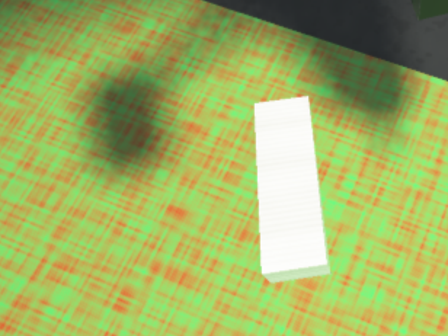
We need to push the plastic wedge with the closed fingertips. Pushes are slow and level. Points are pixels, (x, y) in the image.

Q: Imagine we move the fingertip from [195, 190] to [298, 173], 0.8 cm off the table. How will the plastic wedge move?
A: It slides, and turns clockwise by about 40° (seen from above).

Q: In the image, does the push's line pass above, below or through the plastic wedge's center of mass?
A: Above it

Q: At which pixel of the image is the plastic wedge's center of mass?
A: [291, 203]

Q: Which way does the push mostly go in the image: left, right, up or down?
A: right
